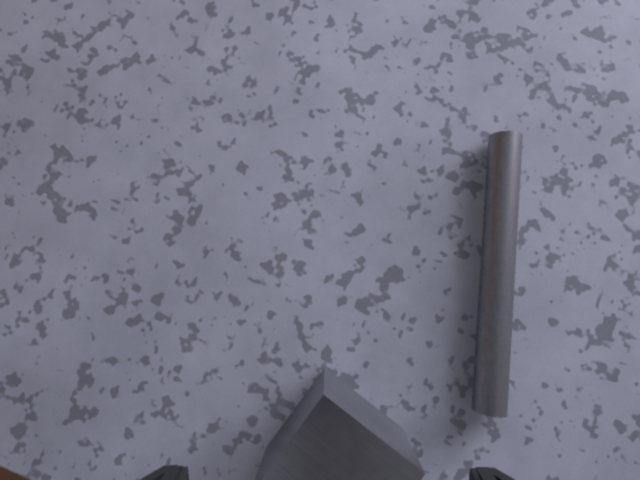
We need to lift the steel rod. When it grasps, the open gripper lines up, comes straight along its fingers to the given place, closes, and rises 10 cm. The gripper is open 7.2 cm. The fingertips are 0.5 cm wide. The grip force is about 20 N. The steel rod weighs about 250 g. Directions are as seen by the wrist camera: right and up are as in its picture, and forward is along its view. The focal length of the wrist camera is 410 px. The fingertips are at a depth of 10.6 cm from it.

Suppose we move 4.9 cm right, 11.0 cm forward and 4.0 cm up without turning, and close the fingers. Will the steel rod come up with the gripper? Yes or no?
No
